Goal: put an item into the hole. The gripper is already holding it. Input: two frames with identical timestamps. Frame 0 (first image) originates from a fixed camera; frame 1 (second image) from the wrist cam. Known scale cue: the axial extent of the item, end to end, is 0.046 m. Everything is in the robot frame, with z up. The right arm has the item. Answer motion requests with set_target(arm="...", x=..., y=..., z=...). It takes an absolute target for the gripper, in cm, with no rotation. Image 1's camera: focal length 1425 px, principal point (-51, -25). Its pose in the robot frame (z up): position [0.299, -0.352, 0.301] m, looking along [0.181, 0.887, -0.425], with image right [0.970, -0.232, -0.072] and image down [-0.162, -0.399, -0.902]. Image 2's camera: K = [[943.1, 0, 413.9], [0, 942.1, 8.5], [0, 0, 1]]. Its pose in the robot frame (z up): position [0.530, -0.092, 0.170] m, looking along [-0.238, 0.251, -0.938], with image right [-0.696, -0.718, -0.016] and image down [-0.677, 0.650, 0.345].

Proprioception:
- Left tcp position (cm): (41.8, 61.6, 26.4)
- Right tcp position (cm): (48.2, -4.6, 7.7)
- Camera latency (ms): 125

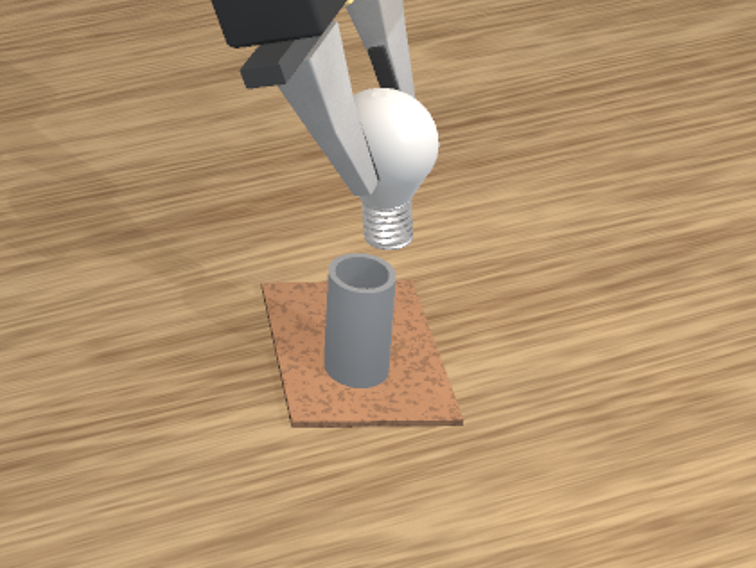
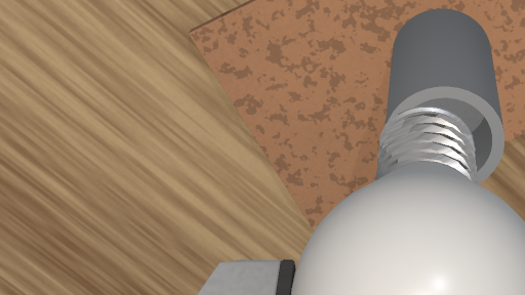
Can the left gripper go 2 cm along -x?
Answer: set_target(arm="left", x=39.8, y=61.6, z=26.4)

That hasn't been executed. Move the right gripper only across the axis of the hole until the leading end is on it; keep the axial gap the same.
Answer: set_target(arm="right", x=47.6, y=-4.4, z=7.7)
